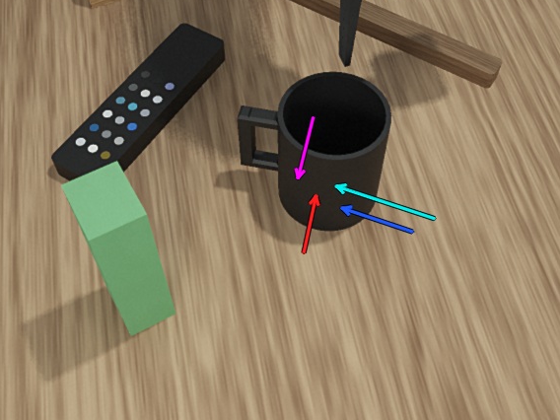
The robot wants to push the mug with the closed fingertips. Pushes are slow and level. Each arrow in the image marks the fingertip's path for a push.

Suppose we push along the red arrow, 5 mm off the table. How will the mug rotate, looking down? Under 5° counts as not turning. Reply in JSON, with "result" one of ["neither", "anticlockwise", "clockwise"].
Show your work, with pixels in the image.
The push goes from (303, 252) to (315, 196).
In the image, it goes mostly up.
The center of mass is at (321, 157). Projected to the push's height, it's at (319, 184).
The push's line passes through the center of mass.
Pushing up, through the center of mass, slides it with almost no turn.
Answer: {"result": "neither"}
